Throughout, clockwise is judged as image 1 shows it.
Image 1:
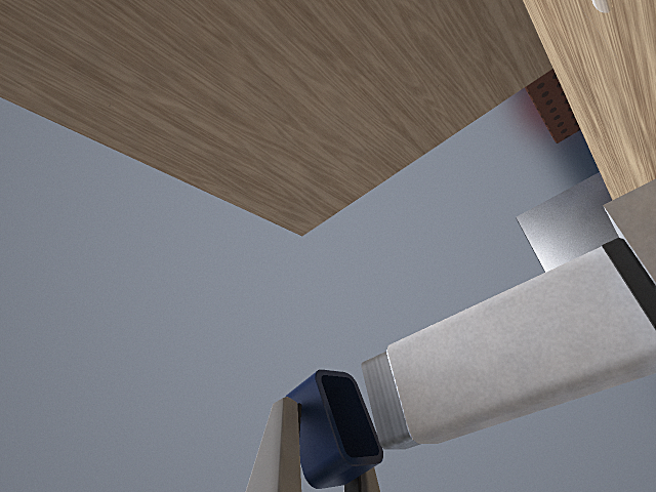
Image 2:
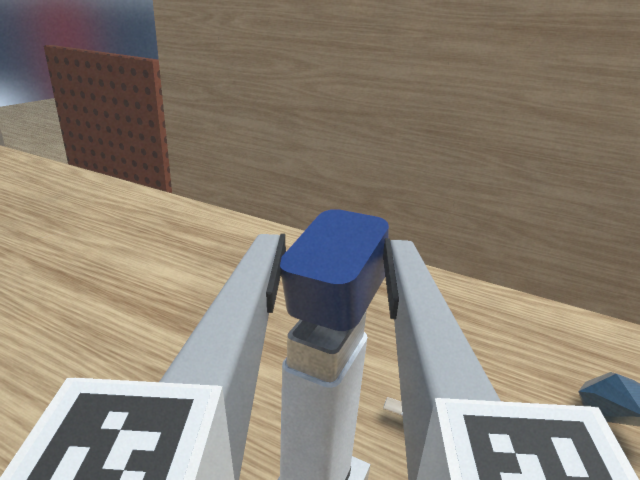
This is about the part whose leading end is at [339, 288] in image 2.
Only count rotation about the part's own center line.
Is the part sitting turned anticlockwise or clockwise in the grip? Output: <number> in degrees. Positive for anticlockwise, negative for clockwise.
23
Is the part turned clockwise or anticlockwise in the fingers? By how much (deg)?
23° anticlockwise
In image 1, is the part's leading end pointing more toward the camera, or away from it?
toward
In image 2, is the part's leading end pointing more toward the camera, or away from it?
away
